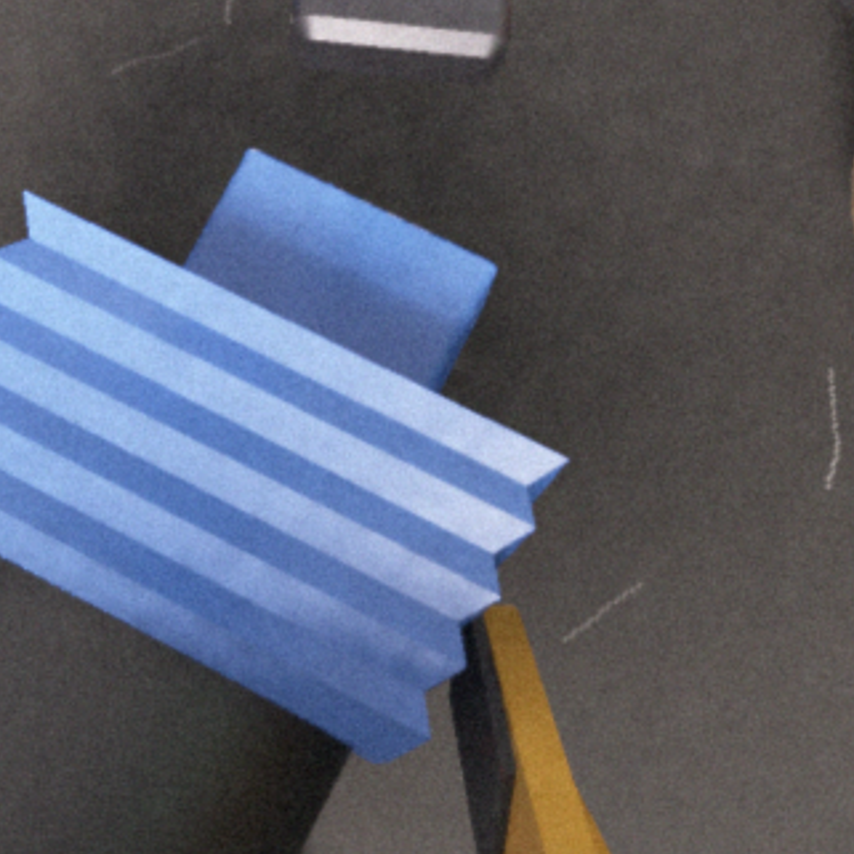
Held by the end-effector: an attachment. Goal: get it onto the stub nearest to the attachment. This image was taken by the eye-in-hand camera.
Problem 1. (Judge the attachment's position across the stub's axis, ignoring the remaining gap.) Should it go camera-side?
Yes.
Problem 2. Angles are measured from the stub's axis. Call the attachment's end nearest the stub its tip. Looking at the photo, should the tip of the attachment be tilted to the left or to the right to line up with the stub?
To the left.
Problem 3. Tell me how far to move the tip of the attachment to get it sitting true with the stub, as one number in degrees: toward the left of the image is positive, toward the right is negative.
22°
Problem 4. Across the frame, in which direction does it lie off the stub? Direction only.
left
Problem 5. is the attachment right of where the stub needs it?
no
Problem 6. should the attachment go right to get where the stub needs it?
yes
